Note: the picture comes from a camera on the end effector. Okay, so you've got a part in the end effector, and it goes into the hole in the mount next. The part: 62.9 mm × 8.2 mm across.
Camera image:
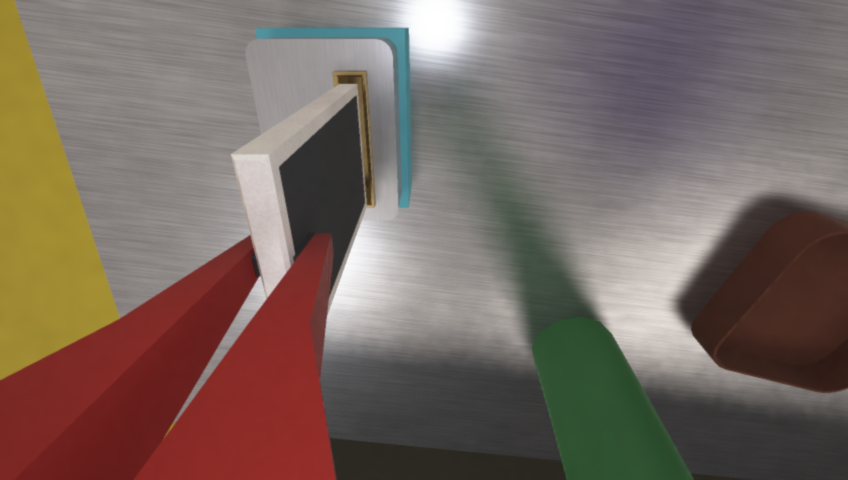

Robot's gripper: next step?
It's lined up and straight, so slide it straight in.
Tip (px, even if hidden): (354, 149)
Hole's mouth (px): (355, 145)
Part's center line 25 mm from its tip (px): (344, 165)
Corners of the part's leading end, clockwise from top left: (342, 85), (355, 85), (365, 204), (353, 204)
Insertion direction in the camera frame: [0.02, -0.48, 0.88]
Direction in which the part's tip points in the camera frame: [0.02, -0.47, 0.88]
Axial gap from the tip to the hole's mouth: 3 mm
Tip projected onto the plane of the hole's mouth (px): (355, 147)
